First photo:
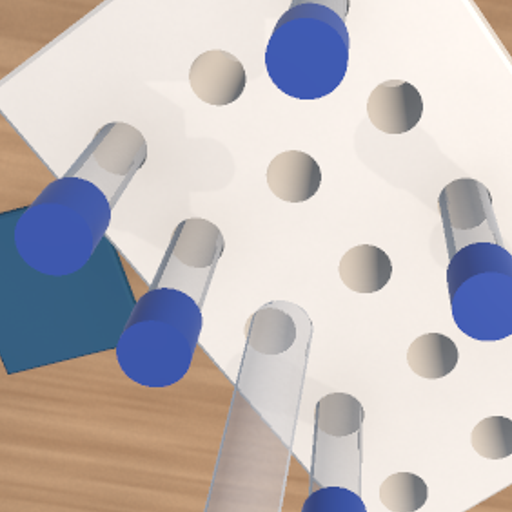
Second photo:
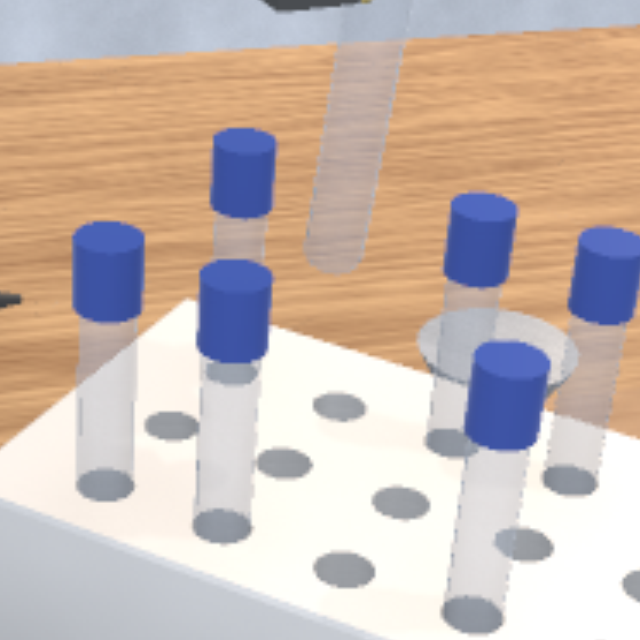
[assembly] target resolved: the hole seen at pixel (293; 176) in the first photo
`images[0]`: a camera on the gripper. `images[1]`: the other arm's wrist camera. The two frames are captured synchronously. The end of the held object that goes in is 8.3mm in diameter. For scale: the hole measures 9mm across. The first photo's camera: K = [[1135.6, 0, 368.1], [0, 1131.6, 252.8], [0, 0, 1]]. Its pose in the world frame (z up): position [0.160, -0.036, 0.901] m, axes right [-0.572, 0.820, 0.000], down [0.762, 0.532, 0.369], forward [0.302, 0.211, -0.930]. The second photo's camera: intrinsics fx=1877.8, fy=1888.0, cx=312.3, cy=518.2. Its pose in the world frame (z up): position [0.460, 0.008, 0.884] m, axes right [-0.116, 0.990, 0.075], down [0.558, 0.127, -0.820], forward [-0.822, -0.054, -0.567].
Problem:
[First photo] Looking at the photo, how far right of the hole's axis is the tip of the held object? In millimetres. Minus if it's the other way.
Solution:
2
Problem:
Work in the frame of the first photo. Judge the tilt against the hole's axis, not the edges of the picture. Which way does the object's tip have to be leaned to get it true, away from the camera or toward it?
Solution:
Away
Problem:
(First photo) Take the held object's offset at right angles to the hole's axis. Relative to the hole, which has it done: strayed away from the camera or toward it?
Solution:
away
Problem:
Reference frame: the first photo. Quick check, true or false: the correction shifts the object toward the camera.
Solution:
True
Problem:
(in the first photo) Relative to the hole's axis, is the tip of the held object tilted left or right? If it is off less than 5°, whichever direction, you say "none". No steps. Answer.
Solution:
none
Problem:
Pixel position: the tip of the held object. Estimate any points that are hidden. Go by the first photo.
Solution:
(283, 322)
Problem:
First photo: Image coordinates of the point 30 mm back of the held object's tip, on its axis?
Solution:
(246, 492)
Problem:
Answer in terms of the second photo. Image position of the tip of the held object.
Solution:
(332, 256)
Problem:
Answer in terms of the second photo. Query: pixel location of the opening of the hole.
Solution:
(283, 463)
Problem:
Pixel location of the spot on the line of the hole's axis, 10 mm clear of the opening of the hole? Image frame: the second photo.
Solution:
(288, 408)
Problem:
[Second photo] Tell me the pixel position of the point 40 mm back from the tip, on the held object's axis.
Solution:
(375, 17)
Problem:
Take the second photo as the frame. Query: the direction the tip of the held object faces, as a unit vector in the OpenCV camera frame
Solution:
[-0.13, 0.64, 0.76]
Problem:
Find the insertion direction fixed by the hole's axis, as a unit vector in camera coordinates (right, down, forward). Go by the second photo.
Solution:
[-0.07, 0.82, 0.57]
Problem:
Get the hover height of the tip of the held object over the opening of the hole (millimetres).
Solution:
39 mm
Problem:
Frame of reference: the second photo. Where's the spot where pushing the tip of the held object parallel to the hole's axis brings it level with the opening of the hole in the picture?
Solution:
(311, 488)
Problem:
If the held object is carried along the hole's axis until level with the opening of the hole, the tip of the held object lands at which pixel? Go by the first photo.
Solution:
(299, 221)
